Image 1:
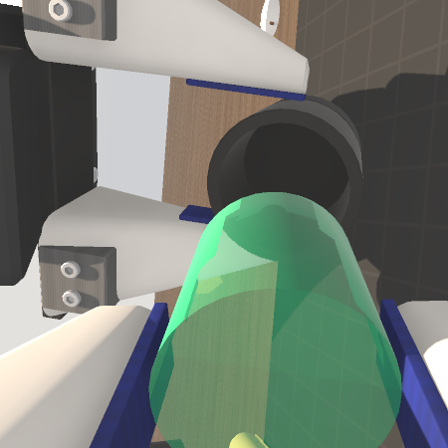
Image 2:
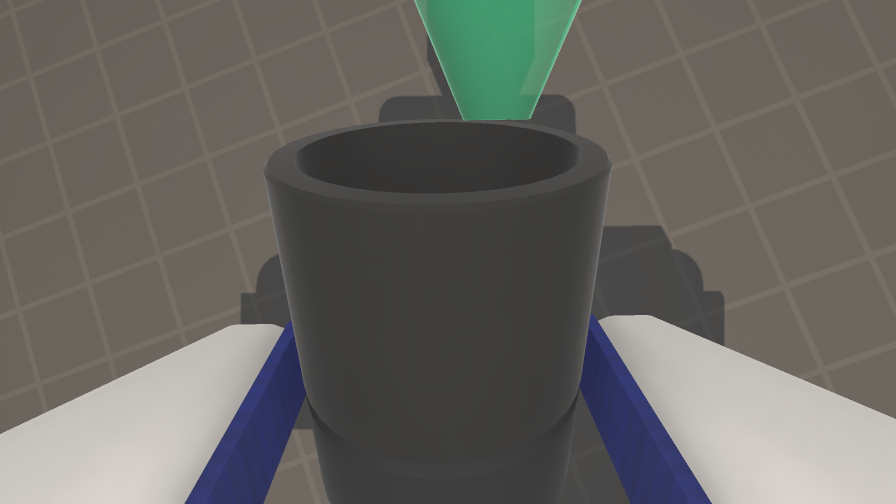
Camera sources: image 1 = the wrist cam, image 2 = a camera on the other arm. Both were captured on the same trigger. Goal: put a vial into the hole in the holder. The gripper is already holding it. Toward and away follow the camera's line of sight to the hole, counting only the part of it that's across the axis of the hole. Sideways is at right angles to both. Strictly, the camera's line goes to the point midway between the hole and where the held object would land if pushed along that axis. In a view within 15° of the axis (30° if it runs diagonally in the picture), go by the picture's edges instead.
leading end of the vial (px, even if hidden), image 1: x=273, y=219
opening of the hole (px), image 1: x=282, y=190
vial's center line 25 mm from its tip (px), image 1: x=274, y=273
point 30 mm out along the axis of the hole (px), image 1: x=253, y=243
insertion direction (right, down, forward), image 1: [0.16, -0.34, 0.93]
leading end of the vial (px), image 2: x=496, y=119
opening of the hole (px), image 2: x=438, y=148
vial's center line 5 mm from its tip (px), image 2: x=497, y=62
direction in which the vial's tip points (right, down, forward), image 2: [0.02, 0.96, 0.28]
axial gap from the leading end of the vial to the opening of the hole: 2.8 mm
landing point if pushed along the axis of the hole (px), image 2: x=495, y=149
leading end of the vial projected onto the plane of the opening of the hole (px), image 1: x=275, y=214
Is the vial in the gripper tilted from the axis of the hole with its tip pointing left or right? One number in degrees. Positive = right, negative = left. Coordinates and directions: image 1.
-9
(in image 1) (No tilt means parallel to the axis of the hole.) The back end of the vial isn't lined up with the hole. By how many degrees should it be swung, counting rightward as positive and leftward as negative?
-9°
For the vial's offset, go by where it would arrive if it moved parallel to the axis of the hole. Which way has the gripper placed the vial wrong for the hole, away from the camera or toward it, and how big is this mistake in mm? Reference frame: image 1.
Away from the camera, 5.5 mm.
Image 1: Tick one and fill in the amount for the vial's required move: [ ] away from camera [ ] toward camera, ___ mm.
Toward camera, 5.5 mm
